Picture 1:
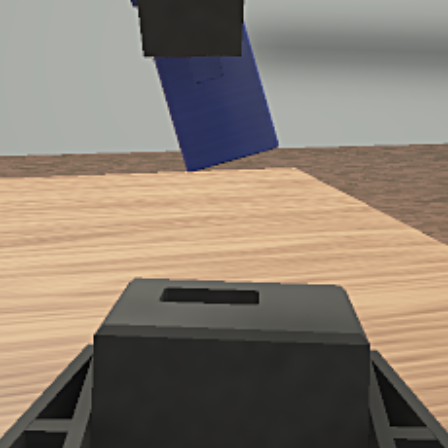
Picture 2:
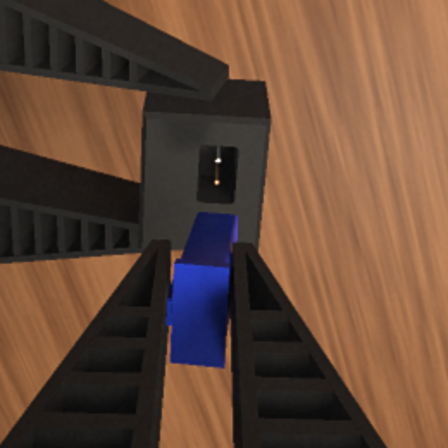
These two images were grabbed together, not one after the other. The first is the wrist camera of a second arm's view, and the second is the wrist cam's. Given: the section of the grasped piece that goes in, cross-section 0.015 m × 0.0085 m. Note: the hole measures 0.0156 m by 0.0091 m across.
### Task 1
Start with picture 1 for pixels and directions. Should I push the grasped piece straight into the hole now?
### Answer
Not yet. Tilt the grasped piece's tail end 18° right and 6° farther from the camera, pivoting on its leading end. Move the grasped piece 3.0 mm left. Then guide it straight in.
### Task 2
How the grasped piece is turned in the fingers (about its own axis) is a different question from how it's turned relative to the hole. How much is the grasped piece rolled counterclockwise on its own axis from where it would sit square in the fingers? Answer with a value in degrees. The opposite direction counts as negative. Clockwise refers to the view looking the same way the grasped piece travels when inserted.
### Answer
-1
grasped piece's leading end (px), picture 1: x=233, y=155
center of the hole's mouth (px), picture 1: x=210, y=295
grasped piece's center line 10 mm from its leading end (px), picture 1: x=215, y=96
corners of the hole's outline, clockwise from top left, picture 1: x=165, y=287, x=259, y=290, x=259, y=305, x=158, y=301
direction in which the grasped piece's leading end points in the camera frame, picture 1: [0.27, 0.96, 0.06]
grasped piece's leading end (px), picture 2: x=216, y=249
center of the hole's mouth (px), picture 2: x=217, y=175
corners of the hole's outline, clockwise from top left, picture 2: x=199, y=144, x=239, y=146, x=234, y=204, x=196, y=202
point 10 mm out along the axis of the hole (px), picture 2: x=217, y=200
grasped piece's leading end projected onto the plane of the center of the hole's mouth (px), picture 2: x=216, y=186
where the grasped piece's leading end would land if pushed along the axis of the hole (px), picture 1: x=229, y=296
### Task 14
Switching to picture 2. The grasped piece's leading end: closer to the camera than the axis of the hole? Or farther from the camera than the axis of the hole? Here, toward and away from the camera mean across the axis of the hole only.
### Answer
farther
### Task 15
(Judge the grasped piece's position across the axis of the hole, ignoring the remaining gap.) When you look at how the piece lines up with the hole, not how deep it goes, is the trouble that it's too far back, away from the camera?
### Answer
Yes
